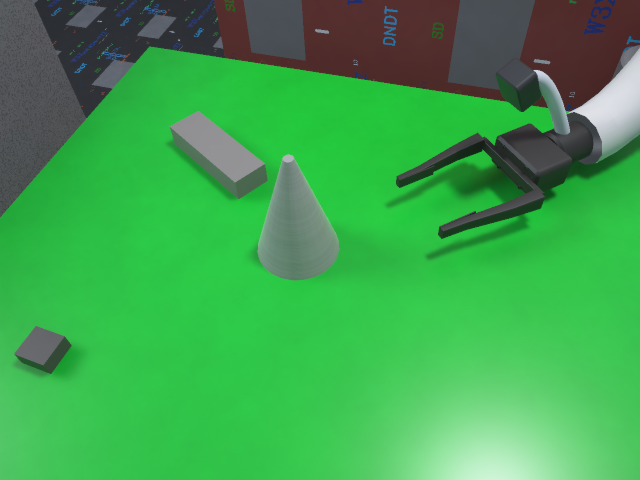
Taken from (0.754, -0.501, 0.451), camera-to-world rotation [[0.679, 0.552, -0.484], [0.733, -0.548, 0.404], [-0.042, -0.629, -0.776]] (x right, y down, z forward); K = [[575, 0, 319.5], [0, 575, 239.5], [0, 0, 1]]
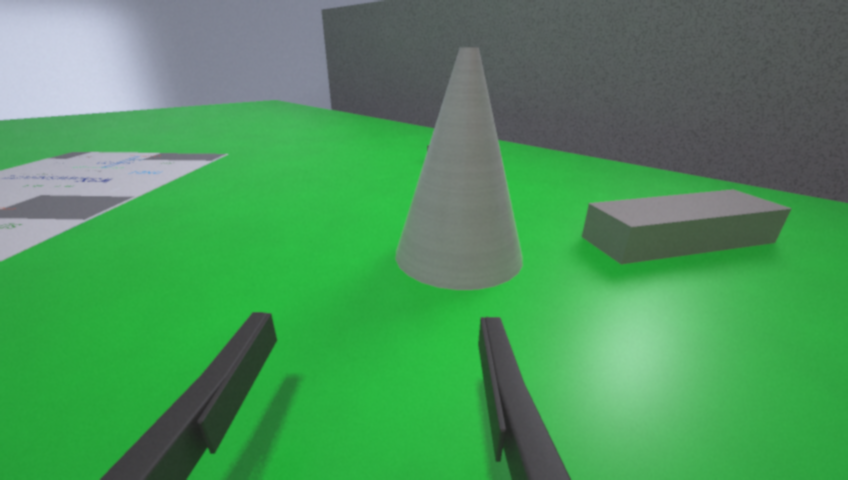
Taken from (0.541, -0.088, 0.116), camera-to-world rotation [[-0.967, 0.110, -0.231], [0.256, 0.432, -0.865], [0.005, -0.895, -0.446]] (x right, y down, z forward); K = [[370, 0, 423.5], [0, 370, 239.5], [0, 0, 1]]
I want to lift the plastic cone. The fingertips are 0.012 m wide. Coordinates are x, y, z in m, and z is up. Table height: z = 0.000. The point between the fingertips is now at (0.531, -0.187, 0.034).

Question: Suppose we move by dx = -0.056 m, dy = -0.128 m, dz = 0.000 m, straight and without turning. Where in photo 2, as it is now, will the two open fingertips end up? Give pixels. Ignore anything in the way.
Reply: (380, 192) and (483, 193)

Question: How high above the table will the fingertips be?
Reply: 0.034 m

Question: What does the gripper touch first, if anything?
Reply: The plastic cone

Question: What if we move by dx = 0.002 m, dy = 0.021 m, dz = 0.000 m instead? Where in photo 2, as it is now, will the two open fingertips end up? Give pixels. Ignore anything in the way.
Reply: (261, 374) and (501, 380)

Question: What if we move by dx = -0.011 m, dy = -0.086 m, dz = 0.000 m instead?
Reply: (310, 223) and (436, 225)

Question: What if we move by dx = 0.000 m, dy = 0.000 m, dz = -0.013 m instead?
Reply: (281, 355) and (476, 359)

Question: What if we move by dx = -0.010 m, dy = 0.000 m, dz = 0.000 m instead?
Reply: (305, 321) and (506, 325)

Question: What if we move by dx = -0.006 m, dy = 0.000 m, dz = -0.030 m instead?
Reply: (305, 387) and (487, 391)

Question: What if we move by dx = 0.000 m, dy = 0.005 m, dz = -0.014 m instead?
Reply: (280, 368) and (482, 373)

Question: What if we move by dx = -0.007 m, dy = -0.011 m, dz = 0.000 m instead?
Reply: (297, 304) and (484, 307)
